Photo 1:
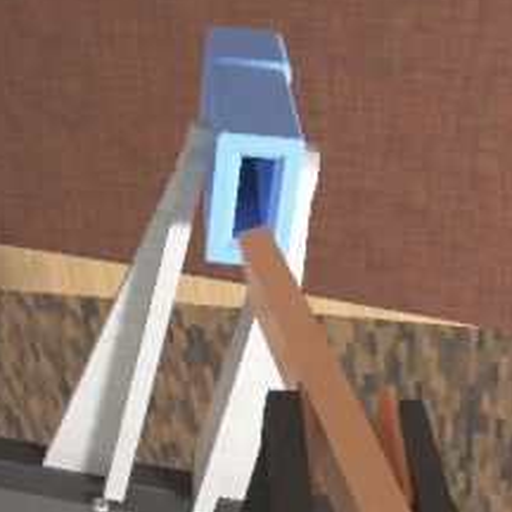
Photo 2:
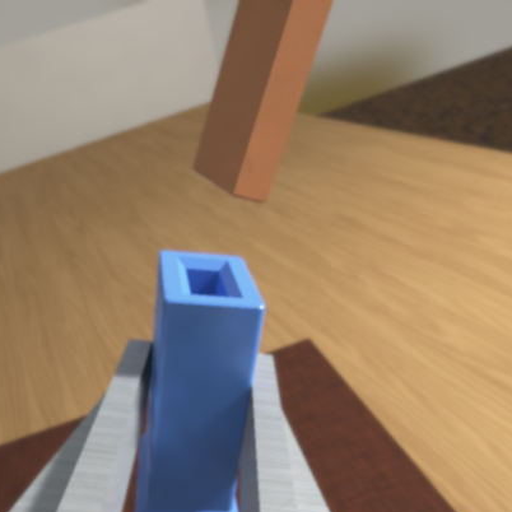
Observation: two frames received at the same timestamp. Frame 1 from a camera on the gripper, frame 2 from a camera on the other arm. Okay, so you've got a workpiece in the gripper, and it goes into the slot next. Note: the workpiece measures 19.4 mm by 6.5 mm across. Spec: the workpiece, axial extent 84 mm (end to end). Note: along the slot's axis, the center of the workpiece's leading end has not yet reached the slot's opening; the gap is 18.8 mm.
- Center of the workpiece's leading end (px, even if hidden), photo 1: (259, 267)
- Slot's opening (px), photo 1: (253, 203)
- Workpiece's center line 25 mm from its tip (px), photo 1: (290, 335)
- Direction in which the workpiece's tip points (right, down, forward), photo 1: [-0.11, -0.57, 0.82]
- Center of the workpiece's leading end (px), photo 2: (226, 186)
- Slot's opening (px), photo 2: (207, 275)
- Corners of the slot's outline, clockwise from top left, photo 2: (186, 259), (219, 262), (231, 293), (192, 291)
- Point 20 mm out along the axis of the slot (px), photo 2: (218, 174)
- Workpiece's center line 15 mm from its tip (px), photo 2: (252, 99)
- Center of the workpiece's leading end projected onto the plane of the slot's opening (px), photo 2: (214, 284)
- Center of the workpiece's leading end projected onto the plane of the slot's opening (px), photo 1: (254, 225)
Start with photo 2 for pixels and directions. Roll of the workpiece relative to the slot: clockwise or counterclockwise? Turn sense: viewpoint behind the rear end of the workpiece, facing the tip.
Counterclockwise
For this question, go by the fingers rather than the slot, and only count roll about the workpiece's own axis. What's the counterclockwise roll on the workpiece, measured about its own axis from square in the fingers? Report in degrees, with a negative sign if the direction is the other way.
17
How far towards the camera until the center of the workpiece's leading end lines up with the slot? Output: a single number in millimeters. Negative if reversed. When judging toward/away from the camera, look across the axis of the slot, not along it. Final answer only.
-5.4
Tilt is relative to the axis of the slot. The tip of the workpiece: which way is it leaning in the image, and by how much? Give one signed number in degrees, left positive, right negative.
11°
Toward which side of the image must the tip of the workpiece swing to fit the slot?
Right
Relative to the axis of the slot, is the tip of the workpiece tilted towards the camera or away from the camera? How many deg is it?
2 degrees towards
